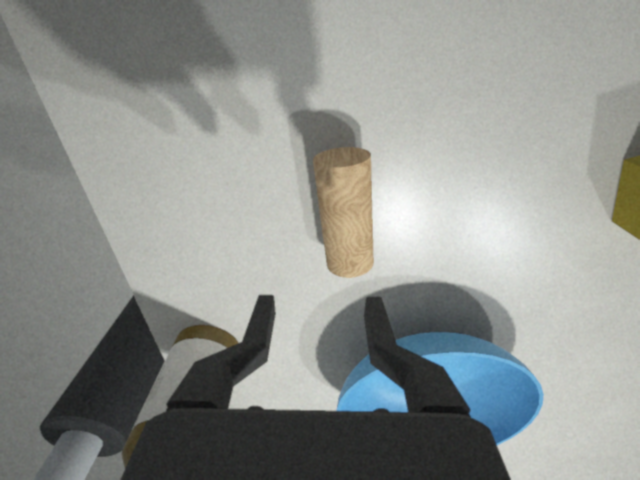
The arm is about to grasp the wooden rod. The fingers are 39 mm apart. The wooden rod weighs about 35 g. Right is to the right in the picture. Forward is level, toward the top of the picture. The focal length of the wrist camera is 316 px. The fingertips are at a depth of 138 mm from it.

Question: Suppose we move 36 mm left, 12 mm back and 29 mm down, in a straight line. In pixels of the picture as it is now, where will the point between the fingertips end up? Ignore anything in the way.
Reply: (253, 281)

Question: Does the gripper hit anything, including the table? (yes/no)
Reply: no
